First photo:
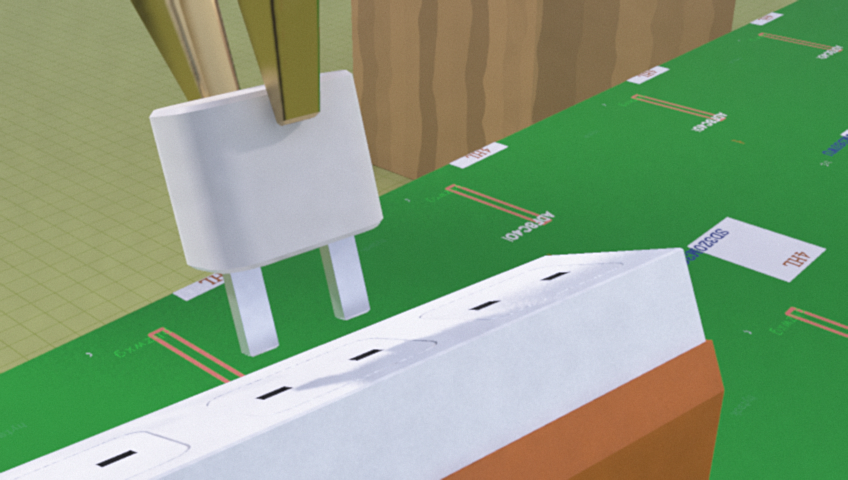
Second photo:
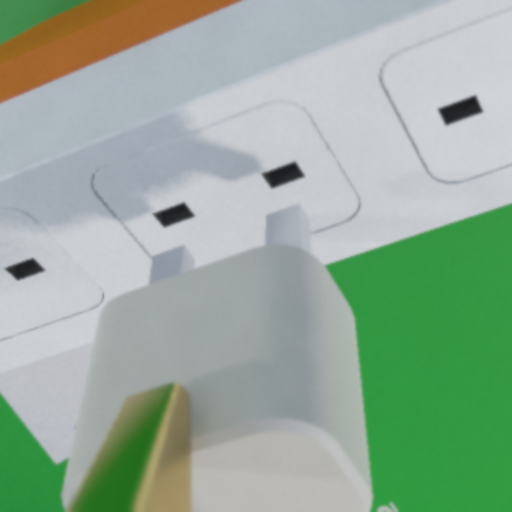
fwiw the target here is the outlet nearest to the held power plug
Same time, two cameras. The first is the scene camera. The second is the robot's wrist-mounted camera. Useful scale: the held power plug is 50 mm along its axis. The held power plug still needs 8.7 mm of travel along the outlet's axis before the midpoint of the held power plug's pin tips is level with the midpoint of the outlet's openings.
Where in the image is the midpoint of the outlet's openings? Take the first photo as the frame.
(321, 373)
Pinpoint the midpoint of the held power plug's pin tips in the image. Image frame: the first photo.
(308, 332)
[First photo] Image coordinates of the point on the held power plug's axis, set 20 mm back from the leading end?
(286, 238)
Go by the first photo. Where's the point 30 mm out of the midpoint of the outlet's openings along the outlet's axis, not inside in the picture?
(280, 231)
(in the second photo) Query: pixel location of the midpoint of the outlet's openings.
(227, 195)
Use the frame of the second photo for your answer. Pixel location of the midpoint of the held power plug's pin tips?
(229, 235)
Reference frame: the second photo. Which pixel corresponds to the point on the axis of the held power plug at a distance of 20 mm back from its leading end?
(224, 325)
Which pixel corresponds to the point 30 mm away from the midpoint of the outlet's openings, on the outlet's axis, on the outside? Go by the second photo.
(230, 338)
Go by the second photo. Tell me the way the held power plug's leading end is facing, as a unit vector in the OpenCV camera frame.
[0.04, -0.53, 0.85]
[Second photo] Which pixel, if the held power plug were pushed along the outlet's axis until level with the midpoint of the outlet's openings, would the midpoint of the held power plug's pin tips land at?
(228, 198)
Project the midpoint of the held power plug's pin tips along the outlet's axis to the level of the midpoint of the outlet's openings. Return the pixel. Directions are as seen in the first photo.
(320, 372)
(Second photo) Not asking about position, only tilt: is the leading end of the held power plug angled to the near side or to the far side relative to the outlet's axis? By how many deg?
far side, 6°
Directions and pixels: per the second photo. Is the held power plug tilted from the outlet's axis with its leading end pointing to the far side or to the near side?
far side
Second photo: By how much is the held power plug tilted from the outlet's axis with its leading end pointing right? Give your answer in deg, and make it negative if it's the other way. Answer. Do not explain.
+3
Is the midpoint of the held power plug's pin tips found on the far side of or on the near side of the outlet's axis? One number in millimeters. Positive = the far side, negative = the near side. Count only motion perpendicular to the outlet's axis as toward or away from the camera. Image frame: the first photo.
+0.9
